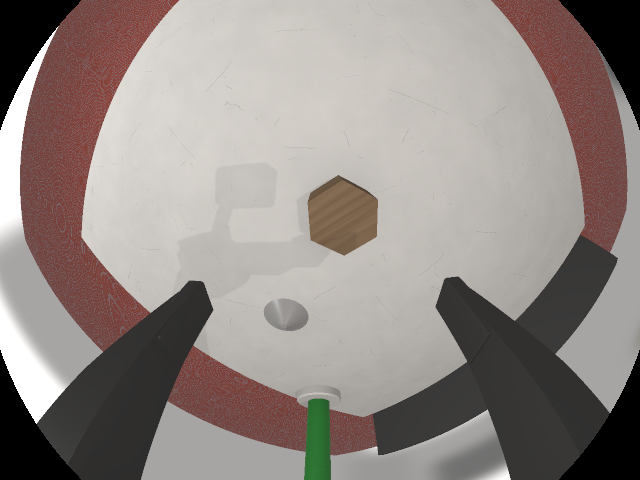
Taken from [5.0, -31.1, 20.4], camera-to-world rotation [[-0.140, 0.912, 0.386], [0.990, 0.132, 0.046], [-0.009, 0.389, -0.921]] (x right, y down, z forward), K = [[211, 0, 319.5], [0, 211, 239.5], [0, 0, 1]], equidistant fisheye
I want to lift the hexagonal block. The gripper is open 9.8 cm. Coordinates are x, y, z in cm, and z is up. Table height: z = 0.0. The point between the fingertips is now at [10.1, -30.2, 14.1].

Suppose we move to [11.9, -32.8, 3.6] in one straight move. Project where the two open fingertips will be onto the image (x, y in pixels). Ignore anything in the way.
[237, 236] and [347, 234]

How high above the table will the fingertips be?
3.6 cm

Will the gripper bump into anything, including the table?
Yes
